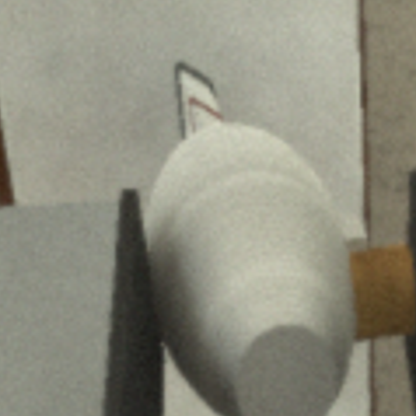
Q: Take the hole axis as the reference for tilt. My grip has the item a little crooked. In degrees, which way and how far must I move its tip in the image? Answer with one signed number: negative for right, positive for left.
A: -2°

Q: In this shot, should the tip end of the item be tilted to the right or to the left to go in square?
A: It should be tilted to the right.

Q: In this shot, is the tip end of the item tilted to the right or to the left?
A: It's tilted to the left.

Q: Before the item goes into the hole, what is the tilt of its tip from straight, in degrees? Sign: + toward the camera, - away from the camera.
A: +2°

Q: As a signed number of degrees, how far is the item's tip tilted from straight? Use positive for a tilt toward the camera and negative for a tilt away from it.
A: +2°

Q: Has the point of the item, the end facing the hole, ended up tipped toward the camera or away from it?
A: Toward the camera
